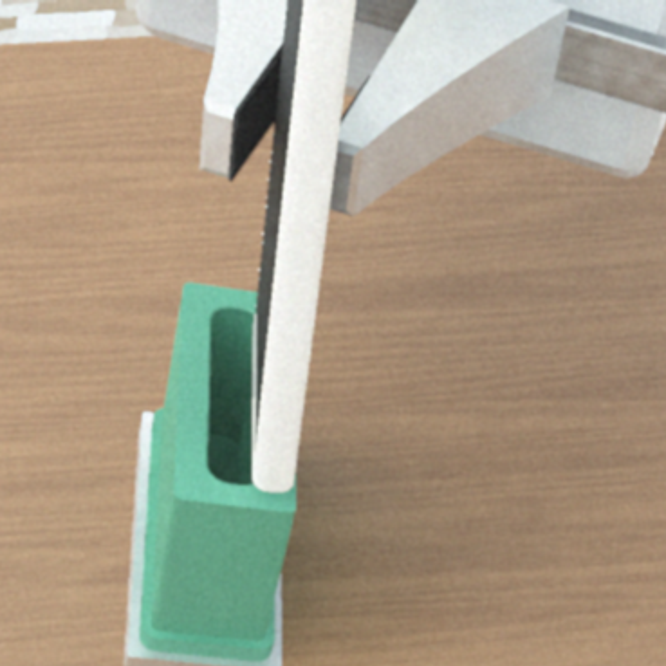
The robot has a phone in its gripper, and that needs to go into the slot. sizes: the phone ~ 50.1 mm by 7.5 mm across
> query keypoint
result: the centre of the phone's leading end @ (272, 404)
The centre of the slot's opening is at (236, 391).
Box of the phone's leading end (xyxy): [253, 324, 293, 491]
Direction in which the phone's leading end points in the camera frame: [-0.16, 0.68, 0.72]
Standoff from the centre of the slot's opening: 2 mm
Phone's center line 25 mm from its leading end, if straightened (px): (294, 302)
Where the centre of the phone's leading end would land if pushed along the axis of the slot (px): (271, 410)
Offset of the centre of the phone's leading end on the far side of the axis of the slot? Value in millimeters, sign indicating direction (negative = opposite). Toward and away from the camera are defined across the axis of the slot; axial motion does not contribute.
-4
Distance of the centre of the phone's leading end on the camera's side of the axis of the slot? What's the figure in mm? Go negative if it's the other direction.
4
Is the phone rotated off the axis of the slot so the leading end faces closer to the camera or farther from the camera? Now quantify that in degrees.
0.5 degrees farther
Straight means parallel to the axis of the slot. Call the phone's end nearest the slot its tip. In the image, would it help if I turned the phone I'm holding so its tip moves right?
No
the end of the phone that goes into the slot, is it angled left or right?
right
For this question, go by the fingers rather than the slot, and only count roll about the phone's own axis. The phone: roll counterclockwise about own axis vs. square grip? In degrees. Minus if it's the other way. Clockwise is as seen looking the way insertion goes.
20.6
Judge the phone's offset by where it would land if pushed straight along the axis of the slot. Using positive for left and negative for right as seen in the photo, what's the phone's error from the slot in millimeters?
-7 mm
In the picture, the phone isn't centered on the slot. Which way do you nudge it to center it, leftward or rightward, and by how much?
Leftward, 7 mm
